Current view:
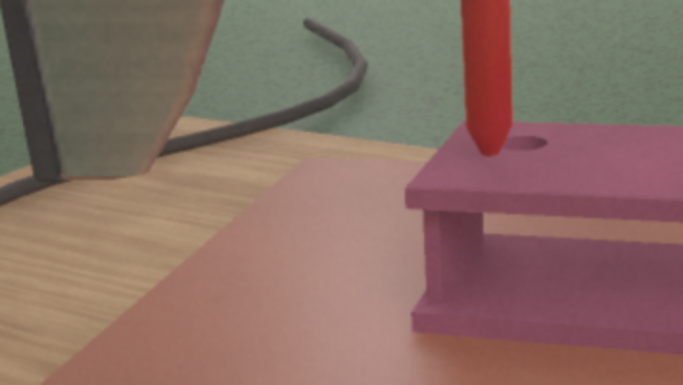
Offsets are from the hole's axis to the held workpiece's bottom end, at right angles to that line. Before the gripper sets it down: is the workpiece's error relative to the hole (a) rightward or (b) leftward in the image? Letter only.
b

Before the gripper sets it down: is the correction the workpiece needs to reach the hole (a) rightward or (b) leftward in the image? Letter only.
a

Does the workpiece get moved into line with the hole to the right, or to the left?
right

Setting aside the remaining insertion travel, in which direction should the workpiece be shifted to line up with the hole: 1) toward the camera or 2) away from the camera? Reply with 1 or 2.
2

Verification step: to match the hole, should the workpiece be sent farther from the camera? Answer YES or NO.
YES
